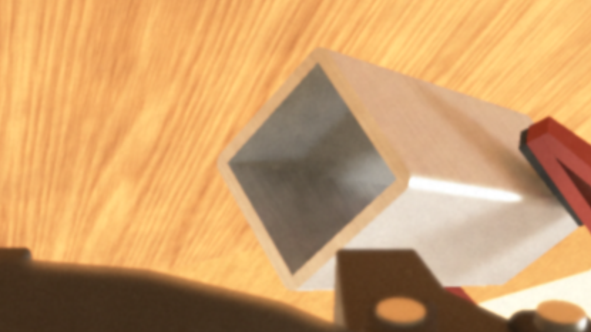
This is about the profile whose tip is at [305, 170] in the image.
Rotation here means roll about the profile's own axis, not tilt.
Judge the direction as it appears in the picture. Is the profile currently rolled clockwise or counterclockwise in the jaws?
Counterclockwise

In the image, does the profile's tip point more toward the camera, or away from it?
Toward

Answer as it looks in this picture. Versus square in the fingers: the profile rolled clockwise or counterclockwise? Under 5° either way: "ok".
Counterclockwise
